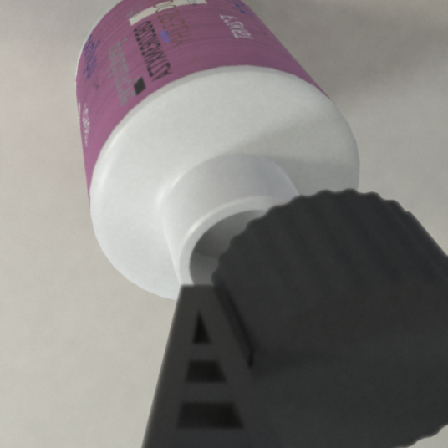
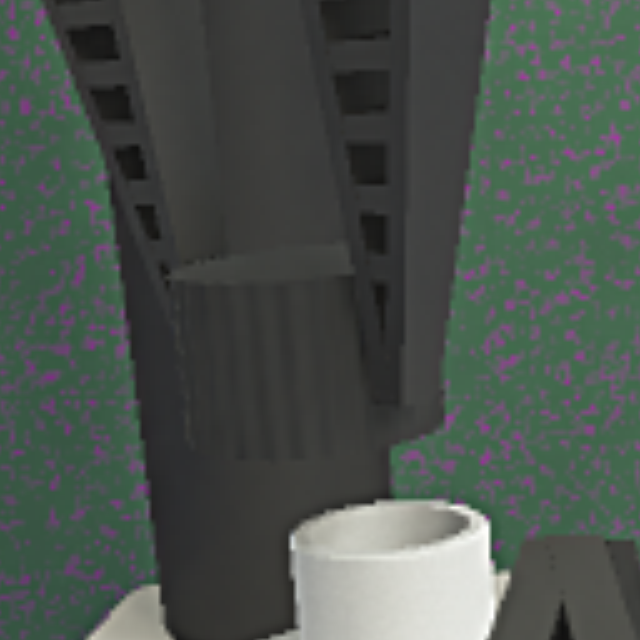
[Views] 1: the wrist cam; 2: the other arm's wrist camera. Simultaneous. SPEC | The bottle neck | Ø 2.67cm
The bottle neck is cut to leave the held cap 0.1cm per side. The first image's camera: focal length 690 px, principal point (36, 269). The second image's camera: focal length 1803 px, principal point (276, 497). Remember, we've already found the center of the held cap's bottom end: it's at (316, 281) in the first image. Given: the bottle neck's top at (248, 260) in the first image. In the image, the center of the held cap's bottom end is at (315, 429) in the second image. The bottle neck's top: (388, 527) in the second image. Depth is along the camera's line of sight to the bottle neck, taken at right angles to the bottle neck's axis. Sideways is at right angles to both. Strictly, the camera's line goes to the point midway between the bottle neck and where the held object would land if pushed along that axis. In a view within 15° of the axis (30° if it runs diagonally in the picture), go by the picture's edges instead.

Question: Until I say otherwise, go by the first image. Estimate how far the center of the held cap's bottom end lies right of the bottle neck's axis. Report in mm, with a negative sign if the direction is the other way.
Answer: 8.6
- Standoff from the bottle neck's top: 13.9 mm
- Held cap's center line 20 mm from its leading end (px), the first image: (362, 367)
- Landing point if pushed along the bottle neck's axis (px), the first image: (290, 234)
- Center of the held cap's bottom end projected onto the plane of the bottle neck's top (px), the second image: (325, 529)
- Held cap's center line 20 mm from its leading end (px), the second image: (302, 279)

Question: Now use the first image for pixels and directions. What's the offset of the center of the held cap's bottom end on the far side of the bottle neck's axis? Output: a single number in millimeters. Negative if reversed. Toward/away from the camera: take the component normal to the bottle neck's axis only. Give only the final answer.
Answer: -1.6

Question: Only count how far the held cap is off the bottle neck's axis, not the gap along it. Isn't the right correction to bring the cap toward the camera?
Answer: No
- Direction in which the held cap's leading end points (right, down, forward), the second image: [0.09, 0.96, 0.25]
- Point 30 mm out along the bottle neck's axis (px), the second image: (370, 305)
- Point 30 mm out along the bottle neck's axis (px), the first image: (298, 376)
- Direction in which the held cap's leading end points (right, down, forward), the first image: [0.00, -0.59, 0.81]
